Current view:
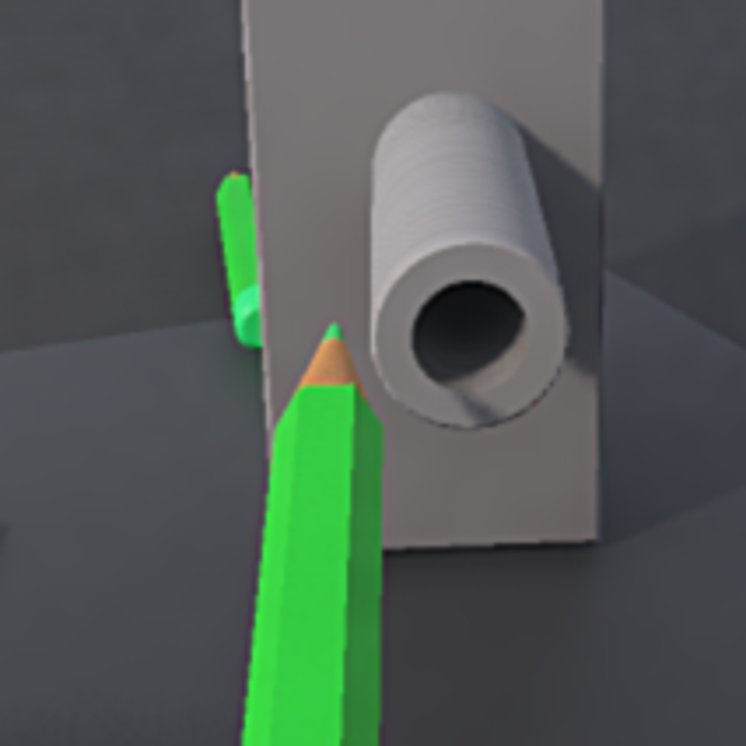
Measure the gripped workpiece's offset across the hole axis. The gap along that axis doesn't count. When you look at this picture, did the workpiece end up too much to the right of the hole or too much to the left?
left
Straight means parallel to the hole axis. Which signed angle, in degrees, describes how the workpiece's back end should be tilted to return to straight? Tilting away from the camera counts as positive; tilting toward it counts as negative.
-7°
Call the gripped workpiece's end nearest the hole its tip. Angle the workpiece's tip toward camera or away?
away
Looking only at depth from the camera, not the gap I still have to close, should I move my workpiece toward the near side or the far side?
Toward the far side.
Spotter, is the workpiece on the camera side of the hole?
Yes
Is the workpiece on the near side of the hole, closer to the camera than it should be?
Yes
